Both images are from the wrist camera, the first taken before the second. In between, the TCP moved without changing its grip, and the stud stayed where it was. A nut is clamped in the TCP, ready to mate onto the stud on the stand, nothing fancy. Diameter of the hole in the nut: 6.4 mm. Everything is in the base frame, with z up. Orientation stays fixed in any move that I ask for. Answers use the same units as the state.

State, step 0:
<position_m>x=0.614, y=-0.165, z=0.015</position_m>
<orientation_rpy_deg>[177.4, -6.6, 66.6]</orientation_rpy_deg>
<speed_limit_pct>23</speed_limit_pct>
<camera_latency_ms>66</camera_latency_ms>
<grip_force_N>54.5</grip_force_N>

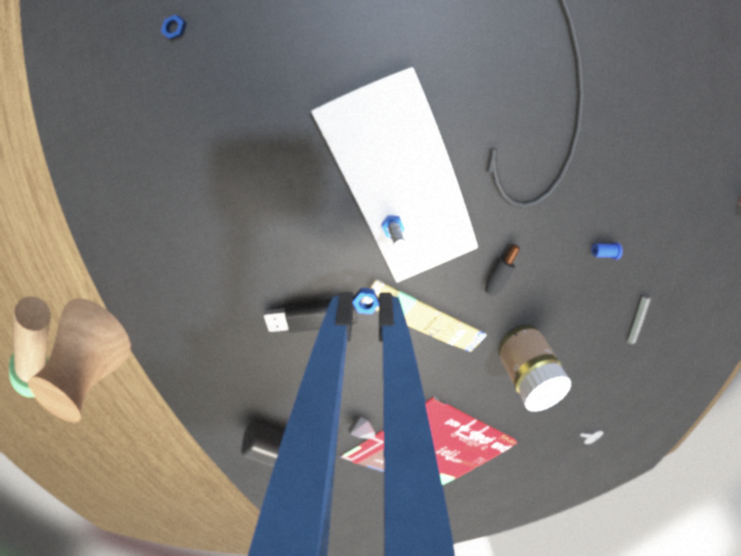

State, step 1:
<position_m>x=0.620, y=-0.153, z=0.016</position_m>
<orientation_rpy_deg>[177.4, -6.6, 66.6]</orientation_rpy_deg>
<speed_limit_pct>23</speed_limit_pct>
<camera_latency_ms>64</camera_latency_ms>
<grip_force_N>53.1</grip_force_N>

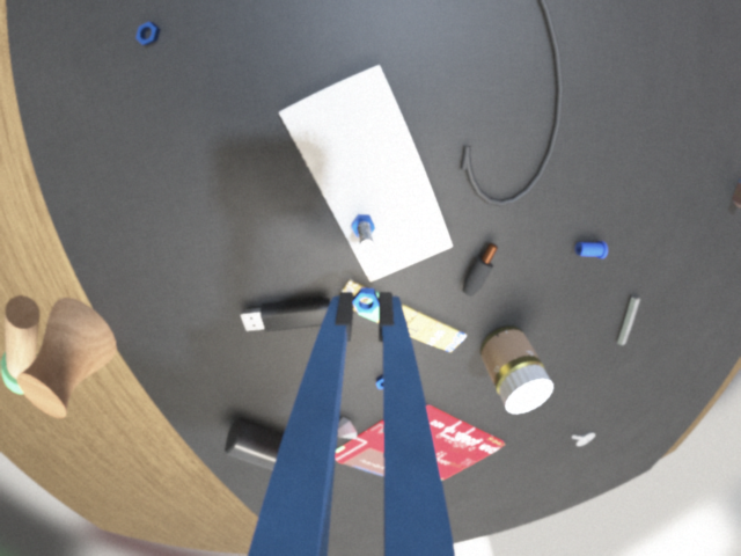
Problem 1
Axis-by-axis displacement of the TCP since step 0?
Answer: x=0.006, y=0.012, z=0.001
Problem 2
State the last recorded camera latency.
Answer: 64 ms
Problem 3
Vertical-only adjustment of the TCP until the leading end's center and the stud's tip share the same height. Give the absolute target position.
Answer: x=0.620, y=-0.153, z=0.013
